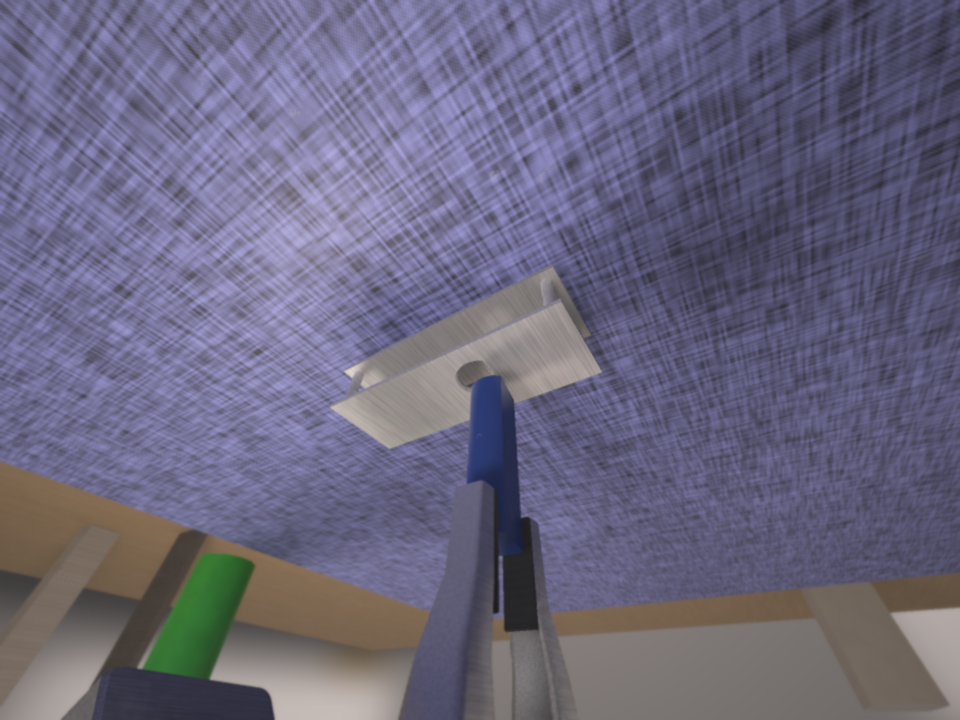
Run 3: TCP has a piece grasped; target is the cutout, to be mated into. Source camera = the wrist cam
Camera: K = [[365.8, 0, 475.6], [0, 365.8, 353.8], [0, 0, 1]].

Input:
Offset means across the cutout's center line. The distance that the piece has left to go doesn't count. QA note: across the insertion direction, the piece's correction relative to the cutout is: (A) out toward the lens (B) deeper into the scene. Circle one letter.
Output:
B
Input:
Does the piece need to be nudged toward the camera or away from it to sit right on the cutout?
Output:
Away from it
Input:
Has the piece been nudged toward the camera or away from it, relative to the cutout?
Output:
Toward it
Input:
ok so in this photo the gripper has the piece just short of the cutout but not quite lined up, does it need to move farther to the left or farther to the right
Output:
farther to the left
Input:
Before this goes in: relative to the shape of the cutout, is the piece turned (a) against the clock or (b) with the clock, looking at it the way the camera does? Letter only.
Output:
b
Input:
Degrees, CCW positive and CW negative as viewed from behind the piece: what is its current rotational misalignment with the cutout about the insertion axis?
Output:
-10°
